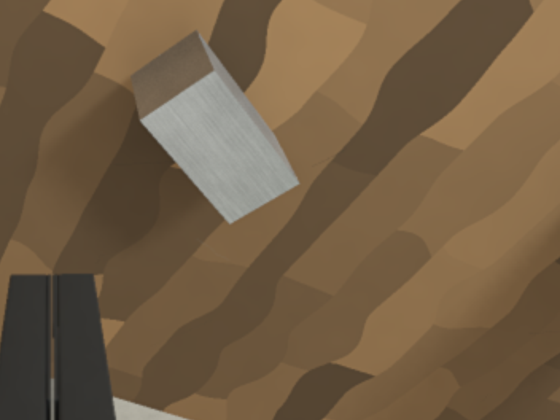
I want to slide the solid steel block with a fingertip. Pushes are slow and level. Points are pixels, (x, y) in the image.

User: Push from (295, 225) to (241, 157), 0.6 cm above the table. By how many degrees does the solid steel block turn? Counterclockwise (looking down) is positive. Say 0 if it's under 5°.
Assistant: 0
